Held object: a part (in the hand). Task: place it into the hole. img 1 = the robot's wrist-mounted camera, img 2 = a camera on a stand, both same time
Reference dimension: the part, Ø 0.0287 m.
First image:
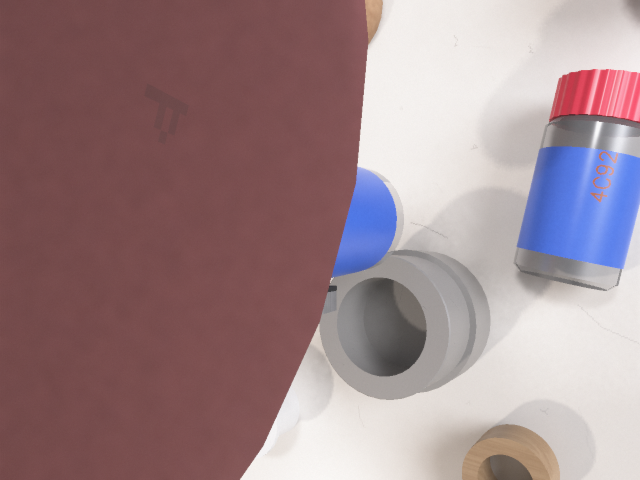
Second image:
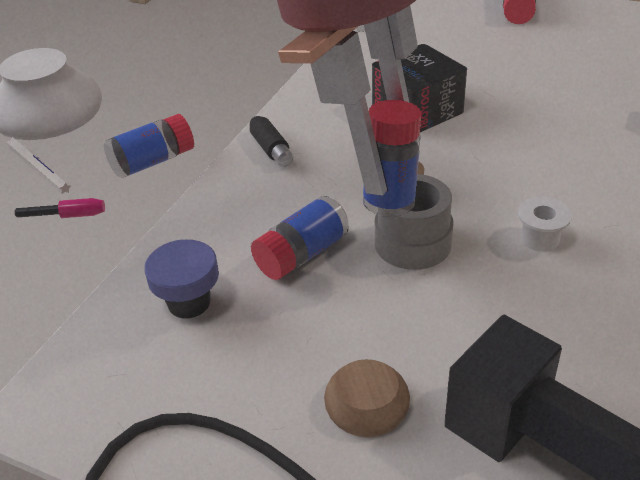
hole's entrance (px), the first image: (379, 326)
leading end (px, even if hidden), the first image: (359, 219)
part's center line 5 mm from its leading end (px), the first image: (350, 219)
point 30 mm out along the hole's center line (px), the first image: (328, 338)
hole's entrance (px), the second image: (414, 195)
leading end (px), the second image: (388, 204)
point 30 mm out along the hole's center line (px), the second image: (416, 153)
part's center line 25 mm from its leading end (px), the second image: (391, 166)
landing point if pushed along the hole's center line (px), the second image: (388, 225)
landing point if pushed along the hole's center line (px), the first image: (381, 222)
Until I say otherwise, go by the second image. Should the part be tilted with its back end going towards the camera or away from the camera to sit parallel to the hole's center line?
towards
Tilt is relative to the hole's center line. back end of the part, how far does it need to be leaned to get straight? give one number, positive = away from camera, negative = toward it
-5°
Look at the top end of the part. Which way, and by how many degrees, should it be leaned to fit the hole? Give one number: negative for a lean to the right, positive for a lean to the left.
+3°
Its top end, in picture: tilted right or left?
right
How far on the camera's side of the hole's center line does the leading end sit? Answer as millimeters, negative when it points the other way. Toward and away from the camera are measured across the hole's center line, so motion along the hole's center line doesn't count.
28
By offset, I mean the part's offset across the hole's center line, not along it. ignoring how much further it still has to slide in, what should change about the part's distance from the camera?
make it farther
